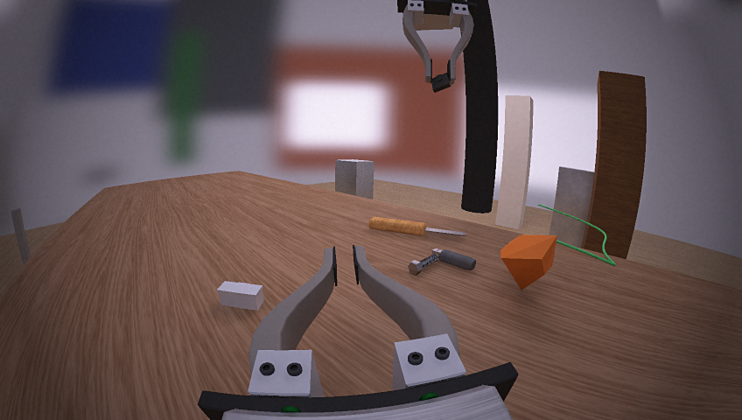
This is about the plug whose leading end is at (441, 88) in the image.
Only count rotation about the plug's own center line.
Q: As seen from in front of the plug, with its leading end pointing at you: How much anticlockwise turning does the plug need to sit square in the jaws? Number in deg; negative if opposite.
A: -30
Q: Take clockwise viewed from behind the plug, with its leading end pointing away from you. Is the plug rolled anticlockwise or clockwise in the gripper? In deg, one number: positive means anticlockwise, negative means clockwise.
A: -30
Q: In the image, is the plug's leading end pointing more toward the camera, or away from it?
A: toward
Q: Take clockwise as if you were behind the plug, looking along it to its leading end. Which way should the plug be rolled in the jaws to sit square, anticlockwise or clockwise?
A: anticlockwise
